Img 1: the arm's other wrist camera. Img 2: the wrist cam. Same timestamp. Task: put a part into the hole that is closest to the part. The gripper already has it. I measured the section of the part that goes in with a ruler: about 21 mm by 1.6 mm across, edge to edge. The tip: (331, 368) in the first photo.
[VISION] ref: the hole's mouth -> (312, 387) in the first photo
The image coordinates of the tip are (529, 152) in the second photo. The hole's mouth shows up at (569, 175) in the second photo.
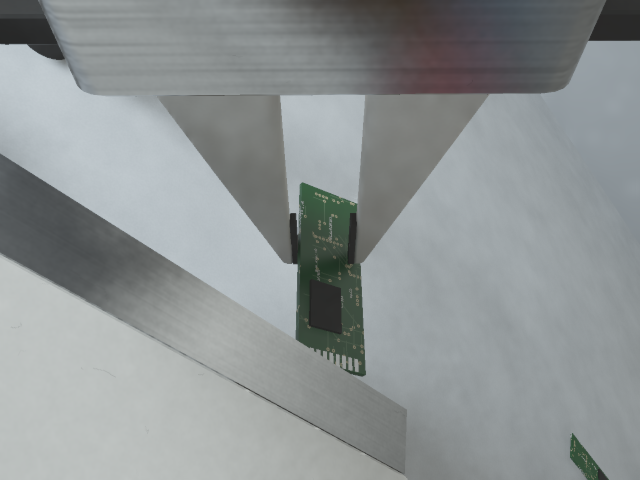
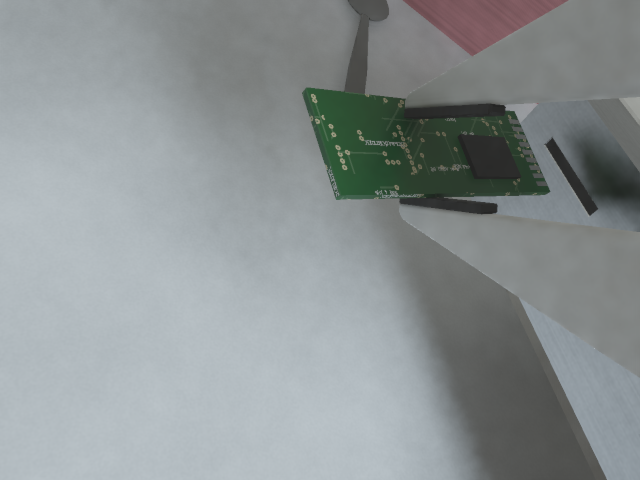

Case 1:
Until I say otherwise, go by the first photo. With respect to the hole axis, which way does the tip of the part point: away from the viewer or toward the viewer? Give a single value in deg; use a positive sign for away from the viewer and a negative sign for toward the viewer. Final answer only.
7
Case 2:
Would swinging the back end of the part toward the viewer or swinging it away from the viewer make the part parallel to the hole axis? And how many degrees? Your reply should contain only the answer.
Away, 7°
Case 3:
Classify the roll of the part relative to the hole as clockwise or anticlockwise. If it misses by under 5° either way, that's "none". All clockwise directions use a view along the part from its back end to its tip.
Clockwise
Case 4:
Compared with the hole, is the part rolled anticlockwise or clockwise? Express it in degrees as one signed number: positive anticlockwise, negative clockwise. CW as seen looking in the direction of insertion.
-12
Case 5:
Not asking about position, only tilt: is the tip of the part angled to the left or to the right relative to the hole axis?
Right
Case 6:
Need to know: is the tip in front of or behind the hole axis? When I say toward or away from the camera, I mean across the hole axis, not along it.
Behind
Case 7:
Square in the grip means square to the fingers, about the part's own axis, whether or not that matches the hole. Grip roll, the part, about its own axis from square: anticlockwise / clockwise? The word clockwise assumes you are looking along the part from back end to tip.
Anticlockwise
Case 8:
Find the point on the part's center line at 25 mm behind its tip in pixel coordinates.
(330, 285)
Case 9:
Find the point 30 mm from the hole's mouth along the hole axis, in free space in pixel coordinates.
(327, 289)
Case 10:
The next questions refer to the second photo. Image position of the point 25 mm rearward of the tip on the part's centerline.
(455, 148)
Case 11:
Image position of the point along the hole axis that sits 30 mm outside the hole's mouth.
(471, 153)
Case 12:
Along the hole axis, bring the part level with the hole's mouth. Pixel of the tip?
(554, 158)
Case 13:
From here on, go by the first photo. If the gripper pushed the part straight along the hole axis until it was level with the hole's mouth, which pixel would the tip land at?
(327, 398)
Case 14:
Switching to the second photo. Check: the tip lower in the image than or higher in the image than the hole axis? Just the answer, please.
Higher
